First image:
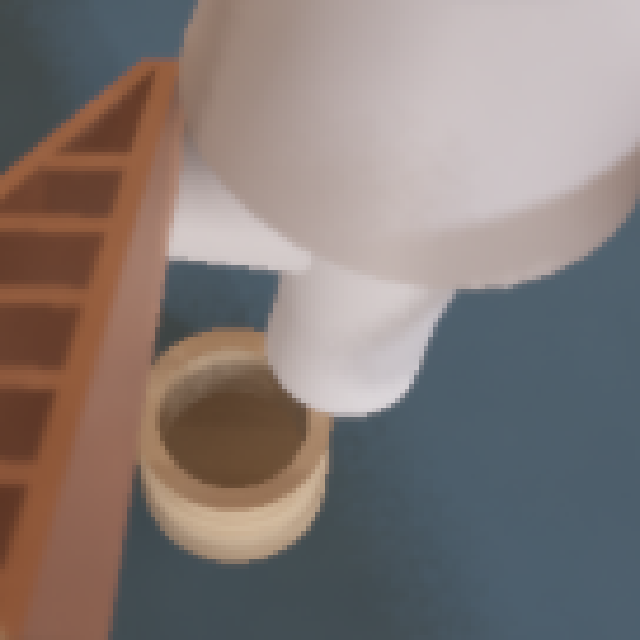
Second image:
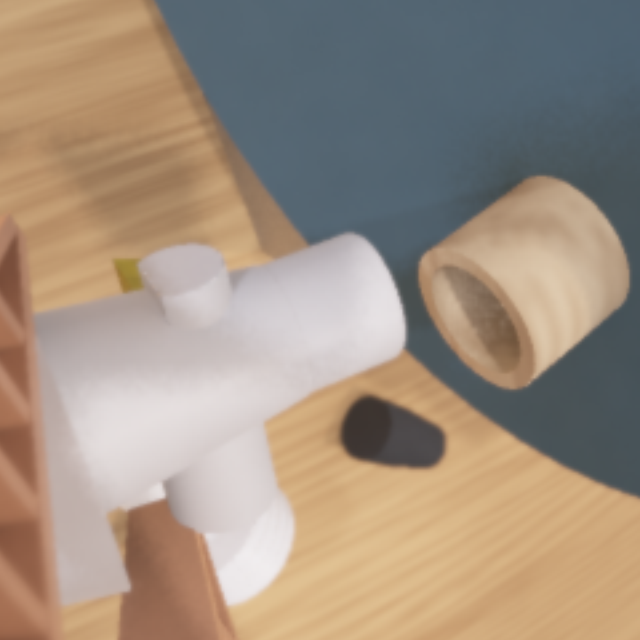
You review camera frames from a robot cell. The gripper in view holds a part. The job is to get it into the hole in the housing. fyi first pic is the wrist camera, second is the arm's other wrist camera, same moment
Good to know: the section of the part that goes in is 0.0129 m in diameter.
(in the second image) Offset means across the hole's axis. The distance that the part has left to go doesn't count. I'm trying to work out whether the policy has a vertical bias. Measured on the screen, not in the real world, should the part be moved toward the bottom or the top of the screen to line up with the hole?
Bottom
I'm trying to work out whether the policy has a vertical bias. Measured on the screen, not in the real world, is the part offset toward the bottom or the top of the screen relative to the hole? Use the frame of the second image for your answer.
Top
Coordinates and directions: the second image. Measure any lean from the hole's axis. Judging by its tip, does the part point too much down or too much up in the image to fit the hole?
down
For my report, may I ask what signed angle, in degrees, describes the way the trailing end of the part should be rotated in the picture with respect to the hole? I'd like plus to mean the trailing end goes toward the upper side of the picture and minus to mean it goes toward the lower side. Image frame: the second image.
-13.5°
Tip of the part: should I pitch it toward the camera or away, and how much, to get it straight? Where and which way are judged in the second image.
Away, 3.9°
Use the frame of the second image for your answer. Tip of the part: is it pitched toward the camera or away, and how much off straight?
Toward, 3.9°
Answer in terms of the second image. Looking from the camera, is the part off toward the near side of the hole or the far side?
Near side
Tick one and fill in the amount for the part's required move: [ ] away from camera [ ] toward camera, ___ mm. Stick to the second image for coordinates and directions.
Away from camera, 4.4 mm
